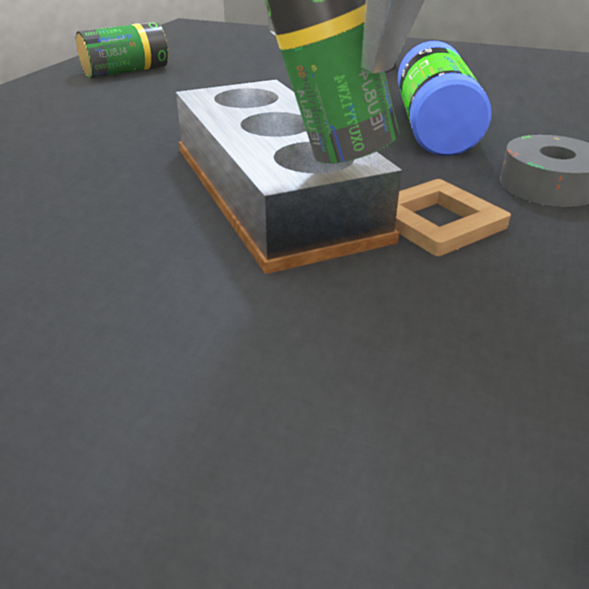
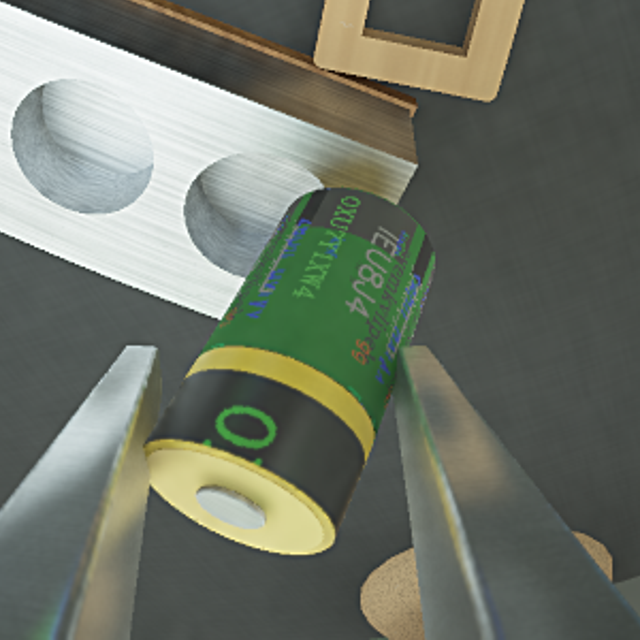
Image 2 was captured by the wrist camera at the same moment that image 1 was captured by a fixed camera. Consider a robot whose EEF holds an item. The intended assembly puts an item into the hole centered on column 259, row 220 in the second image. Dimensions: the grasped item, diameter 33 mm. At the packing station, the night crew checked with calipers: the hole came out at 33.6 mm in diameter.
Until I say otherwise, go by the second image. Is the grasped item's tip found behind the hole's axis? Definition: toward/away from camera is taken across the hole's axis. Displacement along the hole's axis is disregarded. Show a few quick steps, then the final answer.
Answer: The second image: tip at (356, 249), hole at (259, 220)
The first image: tip at (356, 145), hole at (314, 156)
Let g be the gap along the axis, d the offset away from the second image's camera, and s the offset to the right in the second image
s ≈ 21.2 mm
In the second image it looks 1.7 mm out along the axis: 0.56 g + 0.82 d - 0.1 s = 1.7
In the first image it looks 4.3 mm out along the axis: 0.92 g - 0.25 d - 0.29 s = 4.3
Solving: g = 10.6 mm, d = -2.6 mm
Answer: no
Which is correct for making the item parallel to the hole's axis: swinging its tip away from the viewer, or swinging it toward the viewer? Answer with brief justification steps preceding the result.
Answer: If it were straight, the item would be seen about 35° from end-on
It's seen about 47° from end-on
Its rear end leans 47 - 35 = 12° away from the viewer, so its tip points toward the viewer
Answer: away
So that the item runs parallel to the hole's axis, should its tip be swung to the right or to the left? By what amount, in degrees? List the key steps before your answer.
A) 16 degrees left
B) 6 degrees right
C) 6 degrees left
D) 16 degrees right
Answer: Tip at (356, 249)
50 mm back along its center line: (260, 449)
If it were straight, that would be at (351, 436)
The difference has a component of 86.6 px to the left
At about 6.44 px/mm, that's 86.6 / 6.44 = 13.4 mm
Its rear end leans asin(13.4 / 50) = 16° that way, so its tip points to the right
Answer: A
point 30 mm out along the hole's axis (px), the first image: (315, 81)
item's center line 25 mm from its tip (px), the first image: (338, 80)
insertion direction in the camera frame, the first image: [0.00, 0.81, 0.59]
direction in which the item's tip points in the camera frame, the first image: [0.31, 0.82, 0.48]
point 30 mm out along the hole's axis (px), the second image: (239, 307)
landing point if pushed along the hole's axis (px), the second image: (357, 221)
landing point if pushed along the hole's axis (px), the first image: (354, 171)
